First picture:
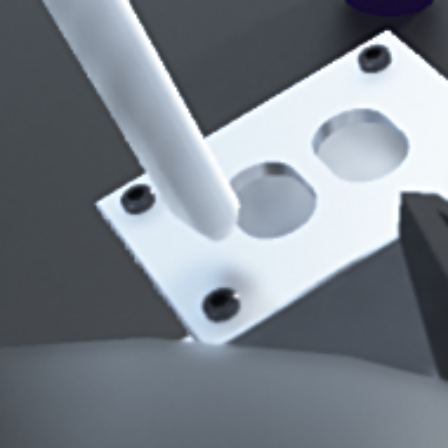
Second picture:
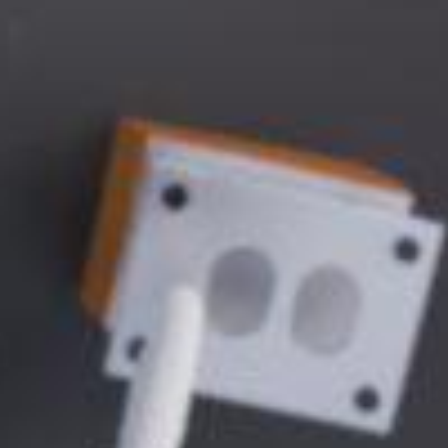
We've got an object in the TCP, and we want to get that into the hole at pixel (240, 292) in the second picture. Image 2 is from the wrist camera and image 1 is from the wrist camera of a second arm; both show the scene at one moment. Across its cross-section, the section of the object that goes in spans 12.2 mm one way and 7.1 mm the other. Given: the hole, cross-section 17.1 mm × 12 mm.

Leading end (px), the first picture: [214, 225]
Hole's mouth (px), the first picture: [268, 199]
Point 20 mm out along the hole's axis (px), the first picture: [227, 95]
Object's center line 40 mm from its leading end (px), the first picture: [90, 9]
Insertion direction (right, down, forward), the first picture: [0.30, 0.64, 0.71]
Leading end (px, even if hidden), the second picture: [180, 316]
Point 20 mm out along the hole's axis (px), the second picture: [247, 317]
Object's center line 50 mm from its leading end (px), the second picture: [161, 387]
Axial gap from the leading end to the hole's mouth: 5.8 mm
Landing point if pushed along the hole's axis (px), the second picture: [179, 308]
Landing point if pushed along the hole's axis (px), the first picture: [226, 253]
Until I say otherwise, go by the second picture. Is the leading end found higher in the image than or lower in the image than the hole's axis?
Lower
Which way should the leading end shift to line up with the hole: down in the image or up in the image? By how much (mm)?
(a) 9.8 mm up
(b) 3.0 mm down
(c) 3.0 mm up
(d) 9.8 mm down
c
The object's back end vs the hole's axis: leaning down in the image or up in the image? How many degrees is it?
Up, 1°
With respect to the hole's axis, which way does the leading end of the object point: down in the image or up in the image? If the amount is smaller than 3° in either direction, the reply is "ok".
ok
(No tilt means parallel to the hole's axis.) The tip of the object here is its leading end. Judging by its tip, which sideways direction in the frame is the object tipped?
Right
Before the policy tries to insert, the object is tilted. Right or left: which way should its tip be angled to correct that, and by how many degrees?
Left, 5 degrees
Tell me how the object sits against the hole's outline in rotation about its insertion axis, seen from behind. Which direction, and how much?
Counterclockwise, 11 degrees
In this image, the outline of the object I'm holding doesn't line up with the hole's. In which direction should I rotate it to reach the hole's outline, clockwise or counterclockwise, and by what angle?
Clockwise, 11°.
